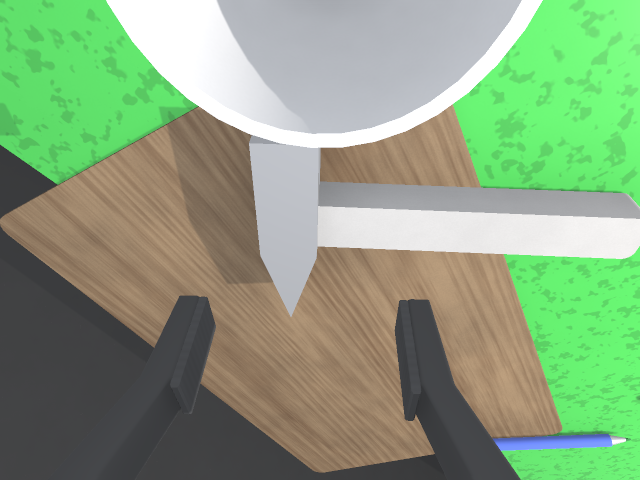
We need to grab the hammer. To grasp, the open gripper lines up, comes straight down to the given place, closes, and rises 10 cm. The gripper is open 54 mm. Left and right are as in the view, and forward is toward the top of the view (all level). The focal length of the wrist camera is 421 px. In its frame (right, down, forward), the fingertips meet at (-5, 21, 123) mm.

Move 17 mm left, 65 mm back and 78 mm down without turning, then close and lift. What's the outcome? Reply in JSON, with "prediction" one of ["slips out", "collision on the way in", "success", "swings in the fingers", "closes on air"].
{"prediction": "closes on air"}

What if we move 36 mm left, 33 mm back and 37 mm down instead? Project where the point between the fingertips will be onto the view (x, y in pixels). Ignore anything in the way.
(224, 289)

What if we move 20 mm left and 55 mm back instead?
(253, 405)

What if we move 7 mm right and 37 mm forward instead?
(331, 214)

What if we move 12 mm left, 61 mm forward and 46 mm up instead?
(162, 285)
